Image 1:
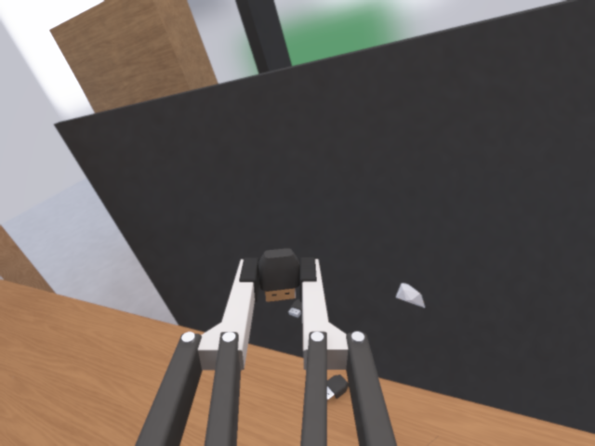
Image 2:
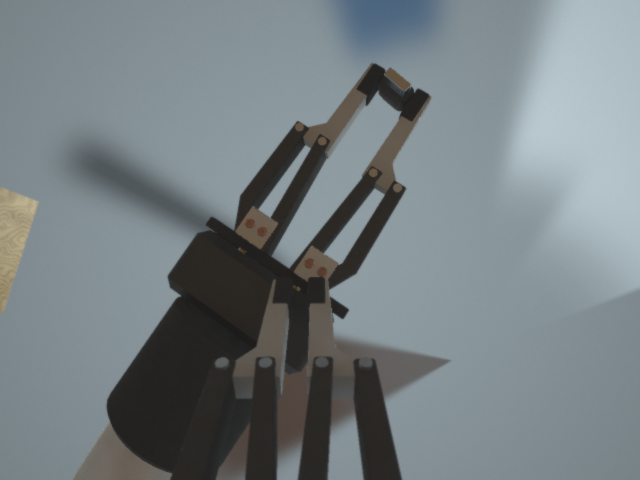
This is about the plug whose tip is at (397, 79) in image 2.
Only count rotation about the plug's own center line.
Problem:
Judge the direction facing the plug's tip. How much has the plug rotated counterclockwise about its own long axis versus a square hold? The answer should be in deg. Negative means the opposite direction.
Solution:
-9.6
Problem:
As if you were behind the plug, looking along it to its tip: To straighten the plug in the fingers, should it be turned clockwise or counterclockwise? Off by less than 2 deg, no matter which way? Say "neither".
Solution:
Clockwise
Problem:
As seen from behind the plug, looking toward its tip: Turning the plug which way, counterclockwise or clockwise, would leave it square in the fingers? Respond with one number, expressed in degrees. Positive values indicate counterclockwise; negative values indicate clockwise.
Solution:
-9.6
